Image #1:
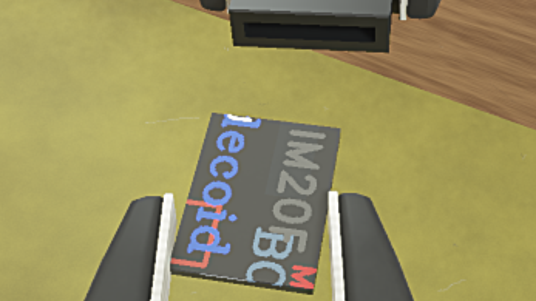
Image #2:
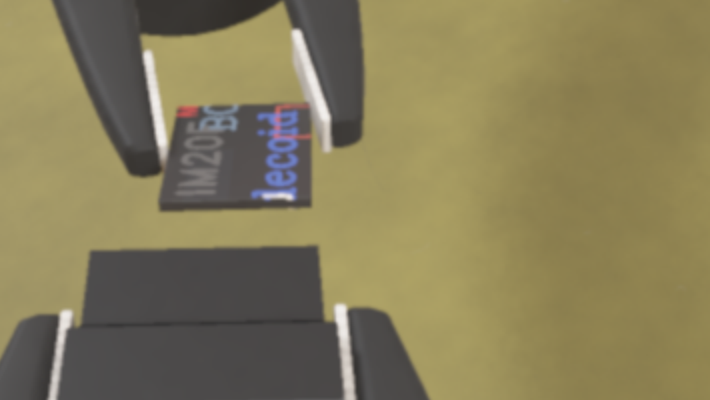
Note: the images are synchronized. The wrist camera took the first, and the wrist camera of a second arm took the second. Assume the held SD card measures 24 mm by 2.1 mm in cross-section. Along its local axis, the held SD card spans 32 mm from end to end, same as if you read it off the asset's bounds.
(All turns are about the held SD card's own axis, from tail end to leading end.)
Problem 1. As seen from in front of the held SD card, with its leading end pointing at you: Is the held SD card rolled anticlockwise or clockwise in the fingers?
clockwise
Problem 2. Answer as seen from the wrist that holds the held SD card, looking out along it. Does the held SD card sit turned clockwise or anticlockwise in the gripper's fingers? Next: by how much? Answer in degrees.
anticlockwise, 1.8°
